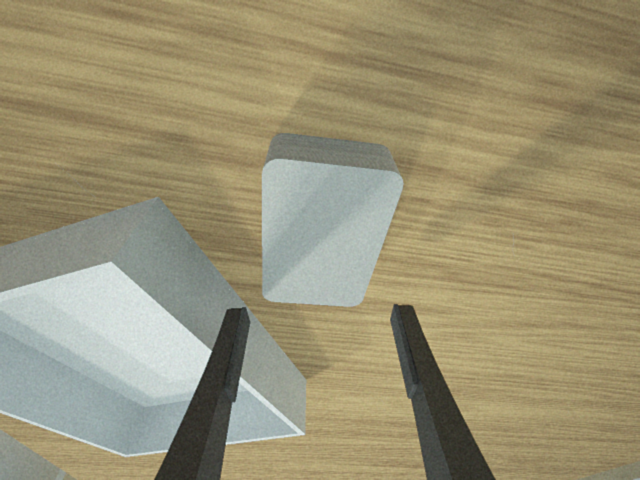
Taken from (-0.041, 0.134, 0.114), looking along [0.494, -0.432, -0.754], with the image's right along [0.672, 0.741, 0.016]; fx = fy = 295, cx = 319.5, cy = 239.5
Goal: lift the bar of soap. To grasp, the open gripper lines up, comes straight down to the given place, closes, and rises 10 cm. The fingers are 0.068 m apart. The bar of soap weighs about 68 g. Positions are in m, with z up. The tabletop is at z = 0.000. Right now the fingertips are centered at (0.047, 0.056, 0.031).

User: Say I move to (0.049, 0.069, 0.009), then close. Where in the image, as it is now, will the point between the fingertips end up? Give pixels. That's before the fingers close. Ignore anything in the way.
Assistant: (340, 267)

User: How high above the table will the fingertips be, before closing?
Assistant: 0.009 m

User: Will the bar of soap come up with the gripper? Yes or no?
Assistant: No
